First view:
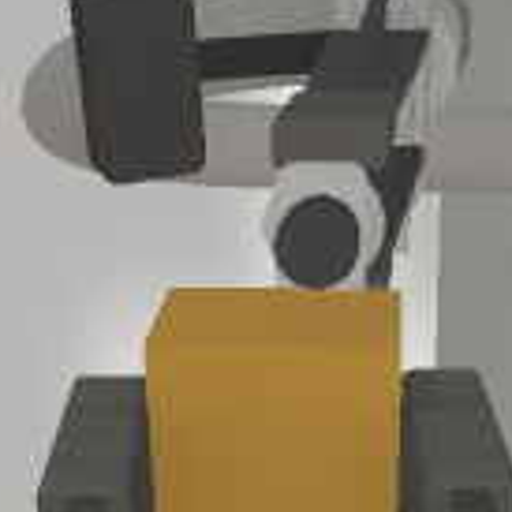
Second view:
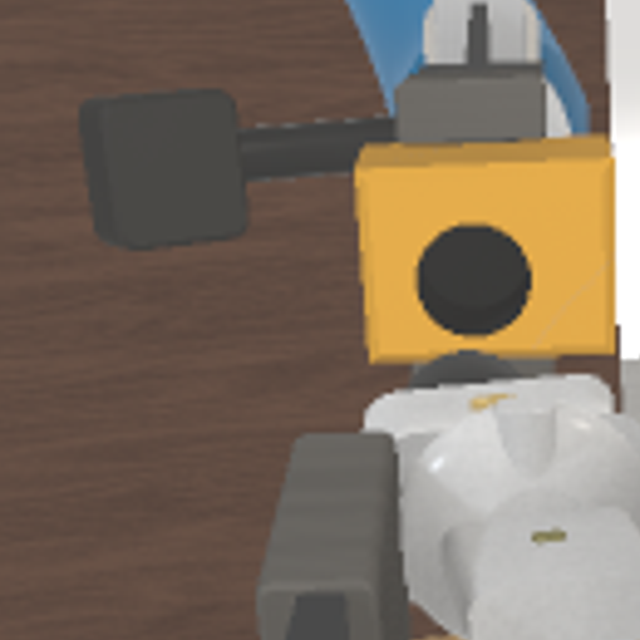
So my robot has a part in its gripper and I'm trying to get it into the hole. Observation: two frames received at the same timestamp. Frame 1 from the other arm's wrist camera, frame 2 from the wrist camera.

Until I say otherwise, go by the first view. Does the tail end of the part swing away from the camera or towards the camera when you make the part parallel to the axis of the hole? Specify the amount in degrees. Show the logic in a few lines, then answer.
Tip at (316, 247)
50 mm back along its center line: (326, 216)
If it were straight, that would be at (329, 172)
The difference has a component of 42.9 px away from the camera
At about 4.61 px/mm, that's 42.9 / 4.61 = 9.3 mm
Its tail end leans asin(9.3 / 50) = 11° that way, so its tip points towards the camera
=> Towards, 11 deg
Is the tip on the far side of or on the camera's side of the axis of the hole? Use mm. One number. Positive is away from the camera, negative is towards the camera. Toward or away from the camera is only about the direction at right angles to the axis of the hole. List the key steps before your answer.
The first view: tip at (316, 247), hole at (303, 402)
The second view: tip at (465, 415), hole at (473, 281)
Let g be the gap along the axis, d the offset away from the first view's camera, and s the offset to the right in the first view
s ≈ -1.9 mm
In the first view it looks 27.7 mm out along the axis: 0.43 g - 0.9 d - 0.01 s = 27.7
In the second view it looks -0.1 mm across the axis (right is positive): 0.97 d + 0.26 s = -0.1
Solving: g = 65.2 mm, d = 0.4 mm
=> 0.4
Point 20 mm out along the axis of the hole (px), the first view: (312, 344)
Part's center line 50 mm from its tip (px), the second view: (564, 597)
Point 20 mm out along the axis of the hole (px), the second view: (471, 318)
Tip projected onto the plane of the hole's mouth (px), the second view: (473, 268)
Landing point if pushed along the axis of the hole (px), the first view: (288, 403)
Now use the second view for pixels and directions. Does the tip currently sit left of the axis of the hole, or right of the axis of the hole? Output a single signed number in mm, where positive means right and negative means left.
0.1
